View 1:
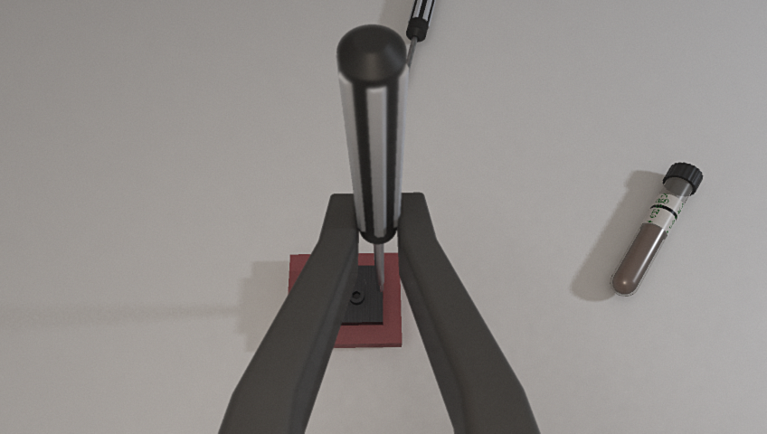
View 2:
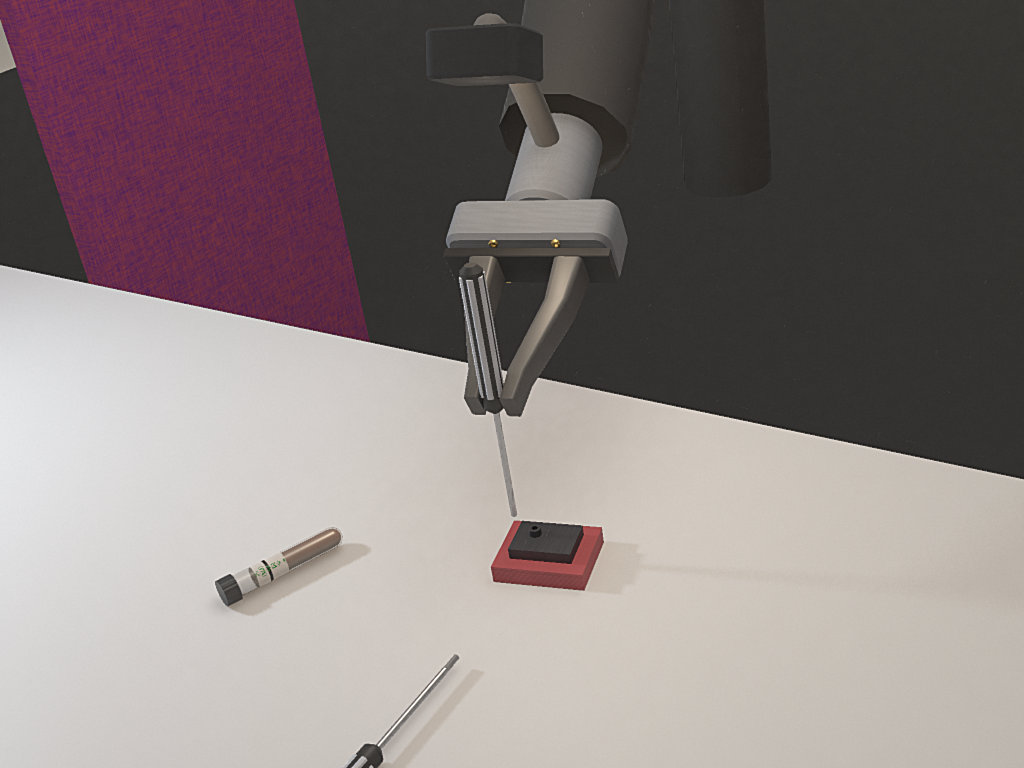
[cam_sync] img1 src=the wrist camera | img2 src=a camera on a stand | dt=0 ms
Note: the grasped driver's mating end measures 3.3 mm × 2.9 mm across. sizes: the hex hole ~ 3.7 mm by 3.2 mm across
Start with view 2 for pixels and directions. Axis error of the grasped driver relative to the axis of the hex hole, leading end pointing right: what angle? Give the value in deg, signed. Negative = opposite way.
0
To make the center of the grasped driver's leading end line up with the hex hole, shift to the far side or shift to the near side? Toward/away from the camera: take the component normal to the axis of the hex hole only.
Near side
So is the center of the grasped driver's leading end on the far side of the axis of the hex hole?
Yes
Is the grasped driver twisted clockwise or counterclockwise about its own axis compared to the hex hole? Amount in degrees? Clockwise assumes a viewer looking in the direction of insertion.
Hard to tell from this view: somewhere between 19° clockwise and 11° counterclockwise. I'd look again from closer, or from another side.
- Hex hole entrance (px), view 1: (356, 295)
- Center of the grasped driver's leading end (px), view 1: (380, 288)
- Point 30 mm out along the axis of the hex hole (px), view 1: (351, 273)
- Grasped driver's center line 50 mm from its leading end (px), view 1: (378, 245)
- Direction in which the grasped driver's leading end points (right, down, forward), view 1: [0.00, 0.39, 0.92]
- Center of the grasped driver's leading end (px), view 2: (514, 515)
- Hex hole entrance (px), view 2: (534, 527)
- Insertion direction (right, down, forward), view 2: [0.14, 0.86, 0.49]
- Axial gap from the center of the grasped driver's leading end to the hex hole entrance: 0.75 cm
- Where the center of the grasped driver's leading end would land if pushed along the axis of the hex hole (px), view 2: (516, 527)
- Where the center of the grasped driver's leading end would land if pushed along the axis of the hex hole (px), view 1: (380, 293)
